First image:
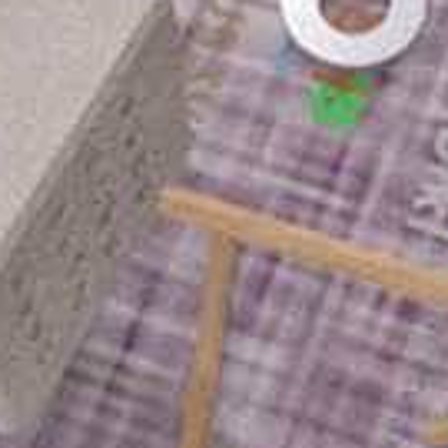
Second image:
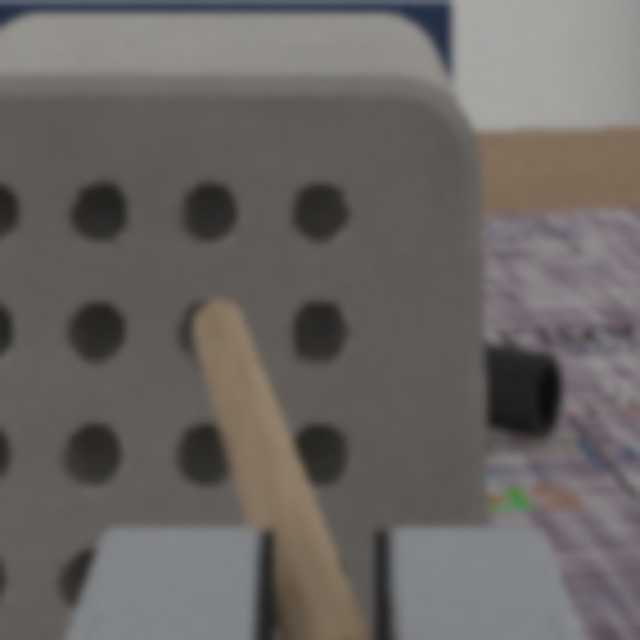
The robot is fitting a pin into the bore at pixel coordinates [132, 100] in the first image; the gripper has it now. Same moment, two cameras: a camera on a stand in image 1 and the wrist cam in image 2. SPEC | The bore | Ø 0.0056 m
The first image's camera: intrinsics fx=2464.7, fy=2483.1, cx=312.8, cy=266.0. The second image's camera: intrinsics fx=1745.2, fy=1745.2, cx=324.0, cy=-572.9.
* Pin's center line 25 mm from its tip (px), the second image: (247, 414)
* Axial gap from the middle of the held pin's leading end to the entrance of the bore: 10.2 mm
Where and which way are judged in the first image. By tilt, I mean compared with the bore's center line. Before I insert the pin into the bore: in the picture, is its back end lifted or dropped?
Lifted
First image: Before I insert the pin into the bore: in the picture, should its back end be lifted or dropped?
Dropped
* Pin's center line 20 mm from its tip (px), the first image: (286, 239)
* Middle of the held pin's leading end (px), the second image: (218, 327)
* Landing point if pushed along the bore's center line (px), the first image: (106, 170)
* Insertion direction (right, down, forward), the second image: [0.00, 0.22, 0.98]
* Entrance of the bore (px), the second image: (319, 213)
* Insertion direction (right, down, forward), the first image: [-0.88, -0.44, 0.18]
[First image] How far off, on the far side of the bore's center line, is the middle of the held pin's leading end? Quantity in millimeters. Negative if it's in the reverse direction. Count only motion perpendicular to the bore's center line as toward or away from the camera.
3.8
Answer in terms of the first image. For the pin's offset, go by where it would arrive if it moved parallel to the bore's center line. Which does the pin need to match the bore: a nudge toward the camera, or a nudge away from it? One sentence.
It needs a nudge toward the camera.
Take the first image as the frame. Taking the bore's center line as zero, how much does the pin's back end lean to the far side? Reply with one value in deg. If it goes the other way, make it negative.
2
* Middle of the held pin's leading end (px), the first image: (163, 199)
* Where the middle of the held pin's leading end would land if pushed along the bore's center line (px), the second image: (224, 297)
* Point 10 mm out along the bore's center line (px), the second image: (319, 237)
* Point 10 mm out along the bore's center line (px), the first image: (189, 129)
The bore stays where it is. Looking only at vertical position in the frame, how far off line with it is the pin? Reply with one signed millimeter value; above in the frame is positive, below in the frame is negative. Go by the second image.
-7.5 mm
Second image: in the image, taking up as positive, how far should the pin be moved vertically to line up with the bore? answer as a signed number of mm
+7.5 mm
